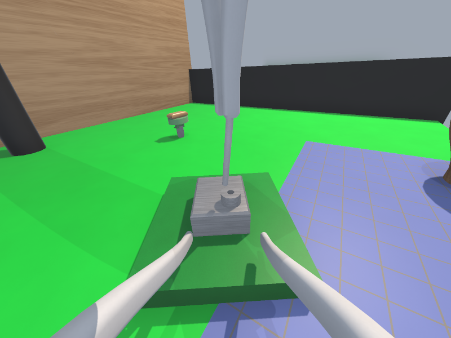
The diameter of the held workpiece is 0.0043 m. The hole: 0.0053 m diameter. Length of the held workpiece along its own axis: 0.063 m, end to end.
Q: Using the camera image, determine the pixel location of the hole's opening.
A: (230, 192)

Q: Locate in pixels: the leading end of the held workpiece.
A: (225, 184)

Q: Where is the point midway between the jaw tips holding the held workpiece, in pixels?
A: (227, 116)

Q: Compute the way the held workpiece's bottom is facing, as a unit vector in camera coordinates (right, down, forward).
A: [-0.05, 0.78, 0.62]

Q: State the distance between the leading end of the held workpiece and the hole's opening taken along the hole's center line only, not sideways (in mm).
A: 8.4 mm

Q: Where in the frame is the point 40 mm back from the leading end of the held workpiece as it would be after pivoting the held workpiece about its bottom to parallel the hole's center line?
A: (222, 130)

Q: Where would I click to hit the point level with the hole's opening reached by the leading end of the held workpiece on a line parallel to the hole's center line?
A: (225, 193)

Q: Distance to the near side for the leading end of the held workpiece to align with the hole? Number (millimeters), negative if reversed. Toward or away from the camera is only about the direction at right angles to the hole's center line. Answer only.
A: -1.8

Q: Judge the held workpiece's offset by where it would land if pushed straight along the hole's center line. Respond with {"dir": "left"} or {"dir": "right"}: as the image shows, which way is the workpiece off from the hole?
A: {"dir": "left"}

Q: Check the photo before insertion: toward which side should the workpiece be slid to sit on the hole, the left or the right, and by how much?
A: The right, 4.0 mm

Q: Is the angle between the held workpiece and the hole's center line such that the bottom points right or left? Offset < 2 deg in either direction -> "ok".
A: left

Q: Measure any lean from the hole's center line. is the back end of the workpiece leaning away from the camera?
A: no

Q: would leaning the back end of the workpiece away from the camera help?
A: yes
